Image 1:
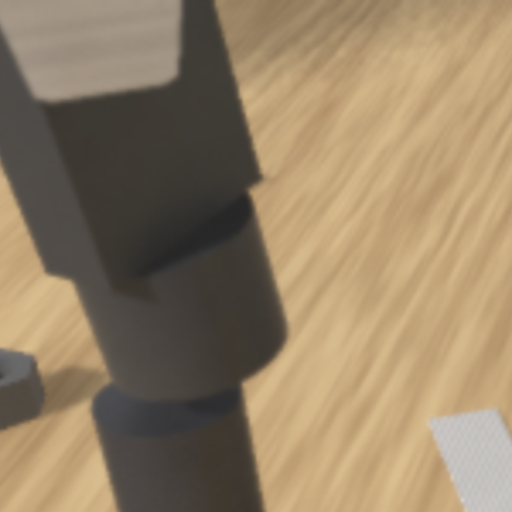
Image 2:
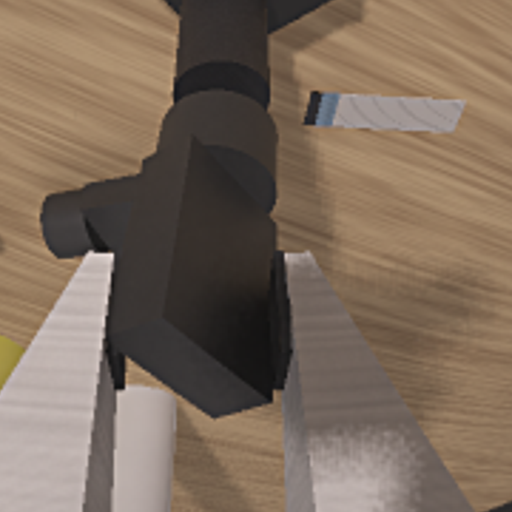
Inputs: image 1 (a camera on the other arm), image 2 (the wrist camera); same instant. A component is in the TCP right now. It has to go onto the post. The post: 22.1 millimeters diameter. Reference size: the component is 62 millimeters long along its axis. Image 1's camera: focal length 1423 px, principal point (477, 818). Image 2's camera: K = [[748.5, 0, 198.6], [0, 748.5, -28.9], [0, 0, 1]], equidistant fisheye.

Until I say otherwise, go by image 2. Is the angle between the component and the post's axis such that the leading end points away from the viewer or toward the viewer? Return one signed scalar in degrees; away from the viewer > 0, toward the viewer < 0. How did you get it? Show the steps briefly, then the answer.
Leading end at (219, 136)
50 mm back along its center line: (197, 316)
If it were straight, that would be at (212, 335)
The difference has a component of 16.1 px toward the viewer
At about 2.59 px/mm, that's 16.1 / 2.59 = 6.2 mm
Its rear end leans asin(6.2 / 50) = 7° that way, so its leading end points away from the viewer
So: 7
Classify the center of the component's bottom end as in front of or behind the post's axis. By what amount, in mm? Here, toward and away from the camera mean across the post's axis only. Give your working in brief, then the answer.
Image 2: leading end at (219, 136), post at (221, 97)
Image 1: leading end at (199, 349), post at (167, 398)
Let g be the gap along the axis, d the offset away from image 2's camera, and s the offset to the right in image 2
s ≈ -0.3 mm
In image 2 it looks 8.7 mm out along the axis: 0.7 g + 0.72 d = 8.7
In image 1 it looks 5.9 mm across the axis (right is positive): 1.0 d - 0.04 s = 5.9
Solving: g = 6.4 mm, d = 5.9 mm
So: 5.9 mm behind
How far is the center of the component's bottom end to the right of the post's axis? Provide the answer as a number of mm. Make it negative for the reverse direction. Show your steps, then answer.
Leading end at (219, 136), post at (221, 97)
Gap along the axis ≈ 6.5 mm
Pushed straight on, it lands at (219, 115)
Its miss has a component of 1.3 px to the left
Scale that way ≈ 4.4 px/mm
Offset = 1.3 / 4.4 = 0.3 mm
So: -0.3
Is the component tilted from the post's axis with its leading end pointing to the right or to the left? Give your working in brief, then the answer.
Leading end at (219, 136)
50 mm back along its center line: (197, 316)
If it were straight, that would be at (212, 335)
The difference has a component of 15.5 px to the left
At about 5.67 px/mm, that's 15.5 / 5.67 = 2.7 mm
Its rear end leans asin(2.7 / 50) = 3° that way, so its leading end points to the right
So: Right
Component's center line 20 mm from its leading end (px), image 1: (153, 214)
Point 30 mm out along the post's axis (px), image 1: (119, 186)
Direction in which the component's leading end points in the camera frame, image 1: [0.16, 0.64, 0.75]
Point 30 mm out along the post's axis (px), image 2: (218, 202)
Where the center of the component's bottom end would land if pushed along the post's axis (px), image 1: (207, 391)
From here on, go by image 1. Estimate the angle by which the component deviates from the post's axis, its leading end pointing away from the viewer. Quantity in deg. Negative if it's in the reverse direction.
4
